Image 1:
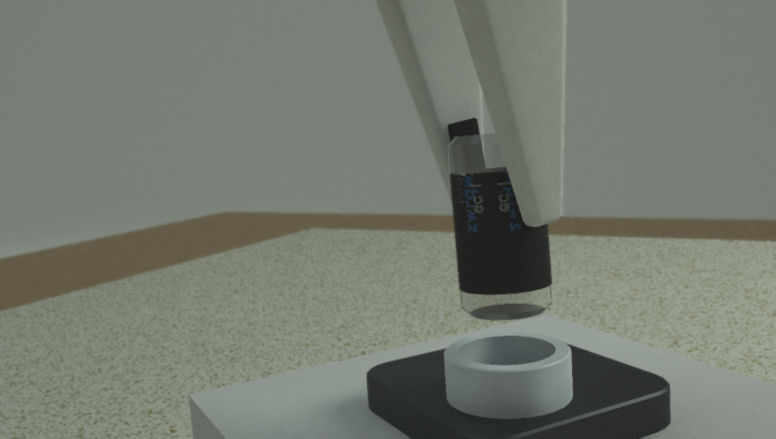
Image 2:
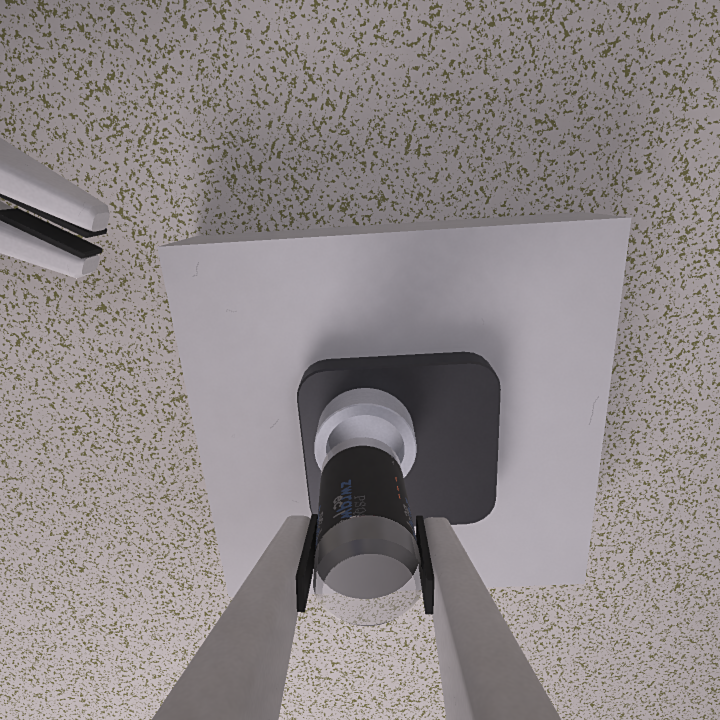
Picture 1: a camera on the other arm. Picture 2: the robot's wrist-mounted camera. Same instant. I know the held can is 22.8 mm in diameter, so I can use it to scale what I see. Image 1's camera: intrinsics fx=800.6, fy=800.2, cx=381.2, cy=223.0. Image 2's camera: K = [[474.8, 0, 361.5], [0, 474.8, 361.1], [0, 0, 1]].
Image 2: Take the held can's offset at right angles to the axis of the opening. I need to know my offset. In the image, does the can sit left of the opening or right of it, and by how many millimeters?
Left of it, 1 mm

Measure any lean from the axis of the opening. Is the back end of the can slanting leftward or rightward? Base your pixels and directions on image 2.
It slants rightward.

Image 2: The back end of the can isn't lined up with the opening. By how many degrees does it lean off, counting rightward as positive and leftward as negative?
+3°
